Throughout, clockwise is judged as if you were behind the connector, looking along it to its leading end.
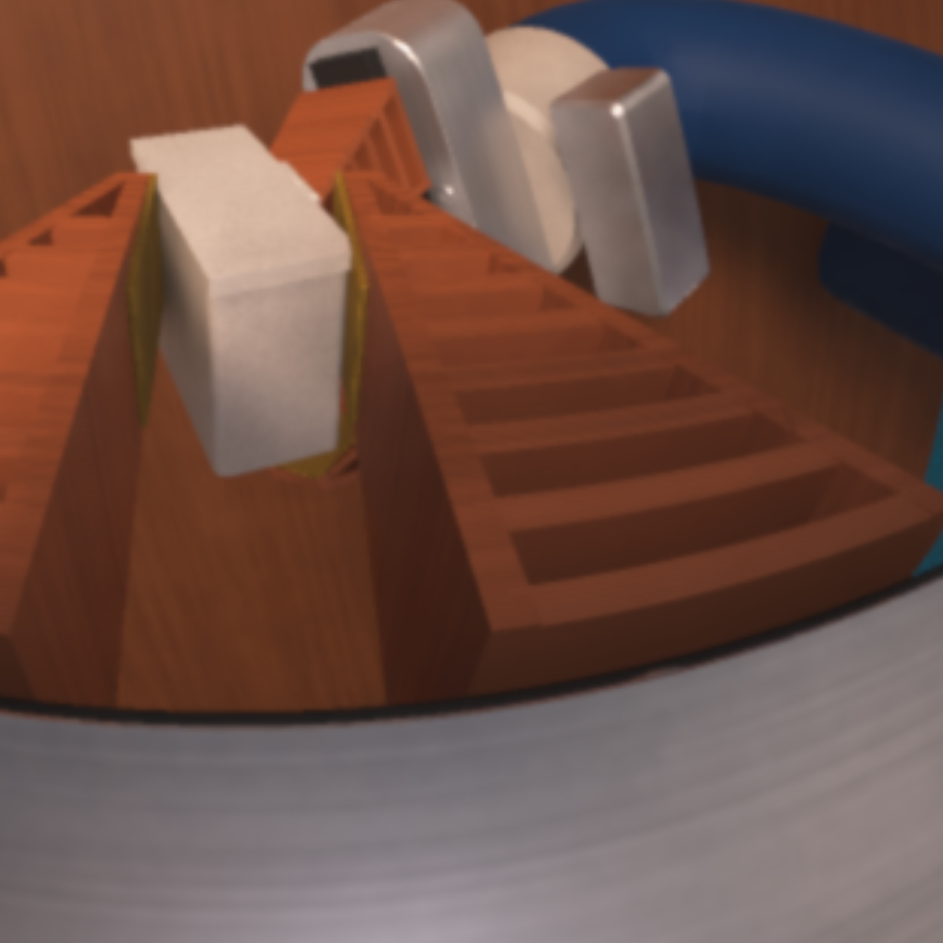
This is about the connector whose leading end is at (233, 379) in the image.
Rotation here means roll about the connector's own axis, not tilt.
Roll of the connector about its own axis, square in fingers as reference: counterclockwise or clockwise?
Counterclockwise
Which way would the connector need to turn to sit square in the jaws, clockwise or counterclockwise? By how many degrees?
19° clockwise
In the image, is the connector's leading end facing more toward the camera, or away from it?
Away
